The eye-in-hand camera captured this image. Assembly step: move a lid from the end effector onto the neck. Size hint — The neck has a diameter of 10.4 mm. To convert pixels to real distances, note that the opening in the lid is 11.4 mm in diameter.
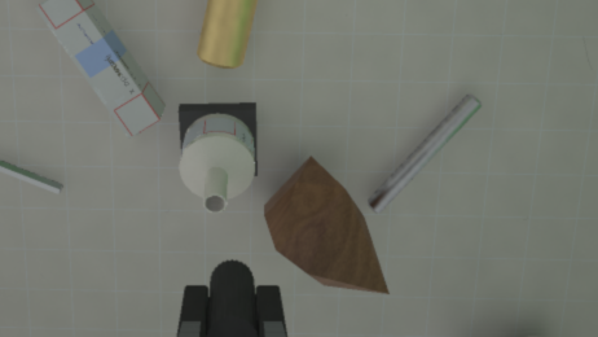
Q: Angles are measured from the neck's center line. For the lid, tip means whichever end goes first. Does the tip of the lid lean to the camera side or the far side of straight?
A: It leans to the far side, by 17°.
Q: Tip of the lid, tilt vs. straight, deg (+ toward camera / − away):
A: -17°
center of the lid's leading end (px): (232, 281)
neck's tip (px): (214, 203)
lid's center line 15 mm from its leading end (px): (232, 309)
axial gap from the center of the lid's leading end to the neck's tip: 38.7 mm
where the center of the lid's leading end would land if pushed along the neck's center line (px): (233, 204)
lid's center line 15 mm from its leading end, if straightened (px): (231, 321)
